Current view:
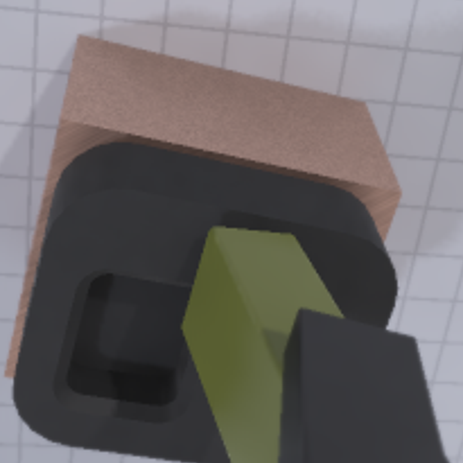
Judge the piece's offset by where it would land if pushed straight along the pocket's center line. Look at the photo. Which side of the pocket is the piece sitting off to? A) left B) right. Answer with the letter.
B
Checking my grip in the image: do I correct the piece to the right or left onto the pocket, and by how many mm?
Left, 14.9 mm
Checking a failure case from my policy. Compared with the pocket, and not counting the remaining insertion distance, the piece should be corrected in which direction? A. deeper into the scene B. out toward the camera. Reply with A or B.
A
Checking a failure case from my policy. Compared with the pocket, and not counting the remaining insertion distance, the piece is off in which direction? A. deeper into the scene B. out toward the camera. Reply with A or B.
B
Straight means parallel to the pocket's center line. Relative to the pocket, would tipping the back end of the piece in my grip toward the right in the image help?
No
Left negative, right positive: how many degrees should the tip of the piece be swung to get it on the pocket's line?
10°
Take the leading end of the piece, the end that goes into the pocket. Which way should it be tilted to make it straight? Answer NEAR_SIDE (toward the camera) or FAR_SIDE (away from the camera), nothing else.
FAR_SIDE
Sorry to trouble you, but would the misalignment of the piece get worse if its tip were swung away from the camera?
No
